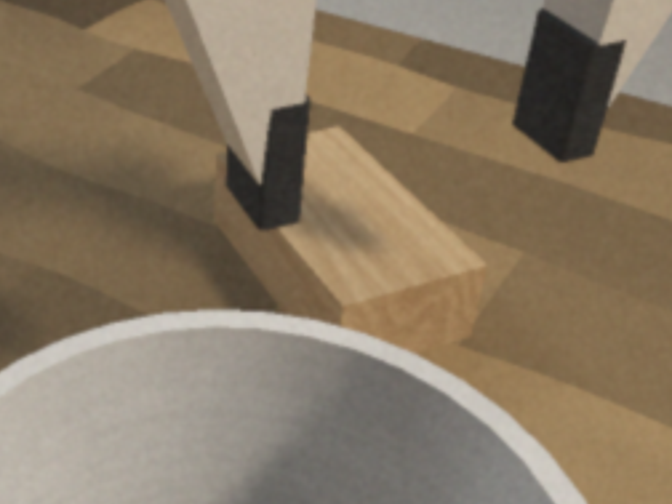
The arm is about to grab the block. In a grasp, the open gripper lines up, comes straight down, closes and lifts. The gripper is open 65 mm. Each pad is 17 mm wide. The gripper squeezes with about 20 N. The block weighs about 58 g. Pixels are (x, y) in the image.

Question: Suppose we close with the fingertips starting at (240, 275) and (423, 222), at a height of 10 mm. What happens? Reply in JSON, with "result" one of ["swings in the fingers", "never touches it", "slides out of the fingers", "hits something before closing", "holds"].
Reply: {"result": "holds"}
